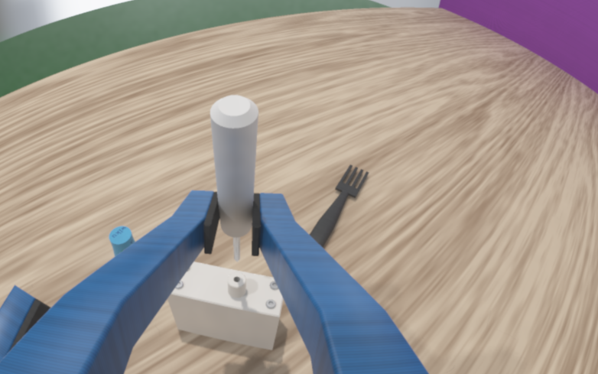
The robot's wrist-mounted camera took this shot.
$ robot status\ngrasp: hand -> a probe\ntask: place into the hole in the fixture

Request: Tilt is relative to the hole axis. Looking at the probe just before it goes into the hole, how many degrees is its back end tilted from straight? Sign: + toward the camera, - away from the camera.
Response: +12.4°

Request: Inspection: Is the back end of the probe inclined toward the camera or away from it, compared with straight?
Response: The back end is inclined 12.4° toward the camera.

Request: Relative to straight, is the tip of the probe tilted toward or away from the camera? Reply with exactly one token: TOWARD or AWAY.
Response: AWAY

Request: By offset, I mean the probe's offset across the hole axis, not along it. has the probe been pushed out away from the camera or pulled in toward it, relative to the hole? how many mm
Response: pushed out away from the camera, 3 mm

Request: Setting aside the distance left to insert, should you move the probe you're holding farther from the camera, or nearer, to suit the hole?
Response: Nearer
